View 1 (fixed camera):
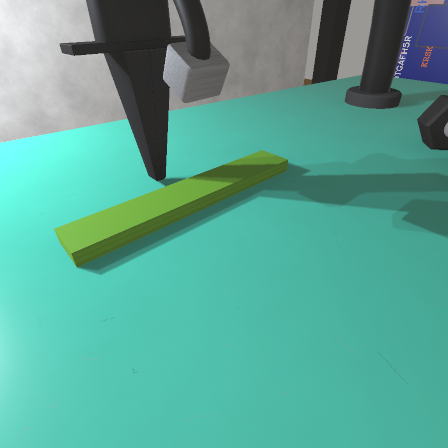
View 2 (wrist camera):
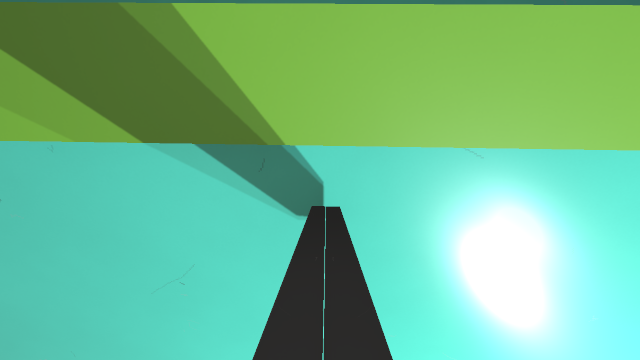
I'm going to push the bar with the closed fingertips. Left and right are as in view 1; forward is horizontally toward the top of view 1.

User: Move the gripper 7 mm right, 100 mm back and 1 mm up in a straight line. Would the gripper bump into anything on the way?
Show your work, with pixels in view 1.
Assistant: Path of the gripper's tip: [157, 178] to [140, 241]
Height above the table: 4 mm to 5 mm
After 33 mm, a finger hits the bar at [156, 190].
Answer: Yes.
